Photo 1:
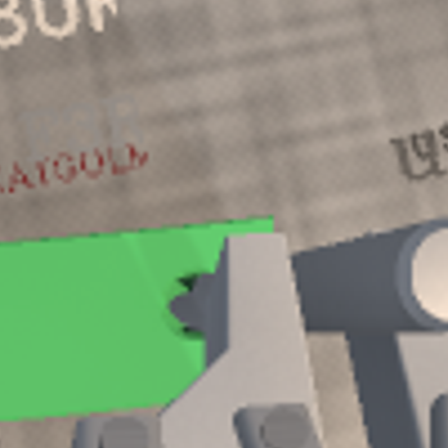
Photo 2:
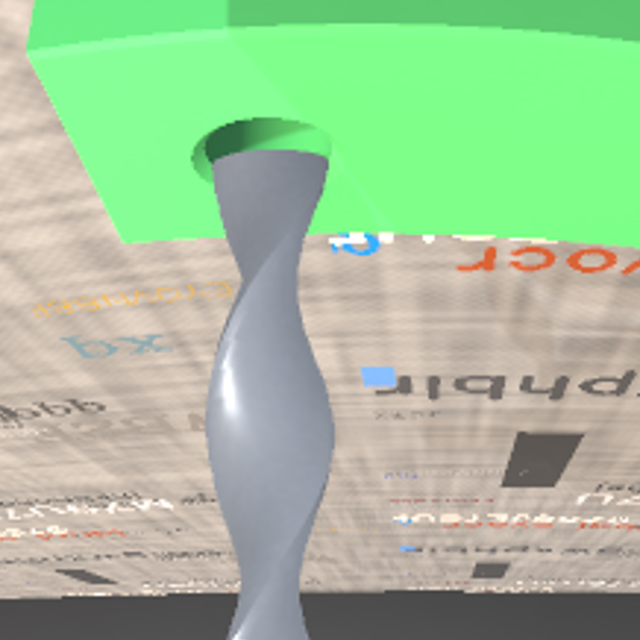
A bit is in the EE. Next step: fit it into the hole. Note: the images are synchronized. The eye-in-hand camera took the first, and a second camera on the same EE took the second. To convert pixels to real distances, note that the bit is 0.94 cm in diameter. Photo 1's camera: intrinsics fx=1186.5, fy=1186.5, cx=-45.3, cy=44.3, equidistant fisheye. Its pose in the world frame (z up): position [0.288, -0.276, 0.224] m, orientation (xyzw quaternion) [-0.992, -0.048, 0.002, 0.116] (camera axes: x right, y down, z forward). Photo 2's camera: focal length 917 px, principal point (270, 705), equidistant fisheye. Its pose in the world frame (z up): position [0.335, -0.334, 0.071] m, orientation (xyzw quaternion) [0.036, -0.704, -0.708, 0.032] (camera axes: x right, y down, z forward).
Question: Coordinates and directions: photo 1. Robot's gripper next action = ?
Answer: It's lined up and straight, so push it straight in.
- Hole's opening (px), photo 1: (195, 304)
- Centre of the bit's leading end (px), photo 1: (195, 303)
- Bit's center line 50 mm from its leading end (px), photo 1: (273, 295)
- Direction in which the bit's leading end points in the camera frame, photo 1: [0.00, 0.23, 0.97]
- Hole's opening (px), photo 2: (268, 160)
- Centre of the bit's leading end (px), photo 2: (270, 163)
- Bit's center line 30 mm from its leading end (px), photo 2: (270, 519)
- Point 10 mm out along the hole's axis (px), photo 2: (267, 265)
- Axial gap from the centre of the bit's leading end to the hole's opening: 0 mm
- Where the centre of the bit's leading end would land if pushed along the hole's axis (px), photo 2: (270, 161)
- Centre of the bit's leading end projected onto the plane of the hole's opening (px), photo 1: (194, 303)
